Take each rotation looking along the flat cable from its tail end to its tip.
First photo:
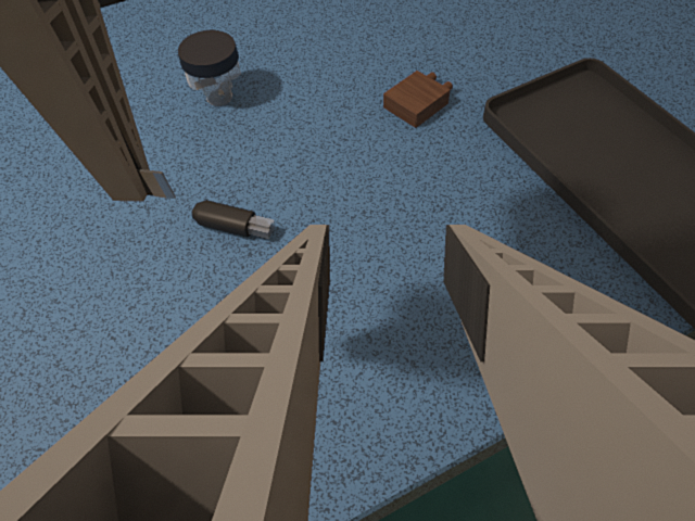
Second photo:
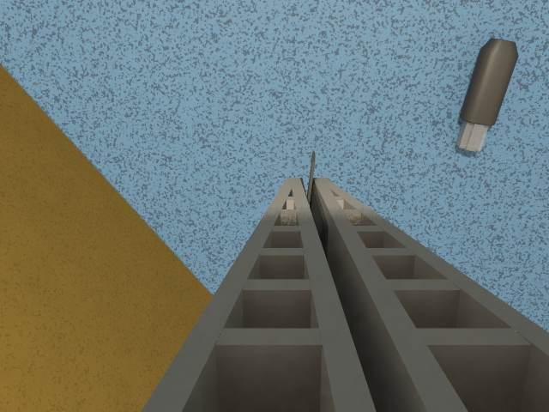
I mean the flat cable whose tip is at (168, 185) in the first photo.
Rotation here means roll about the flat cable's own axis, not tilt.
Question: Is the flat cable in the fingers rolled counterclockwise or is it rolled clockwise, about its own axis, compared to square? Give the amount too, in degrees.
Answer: 5° clockwise
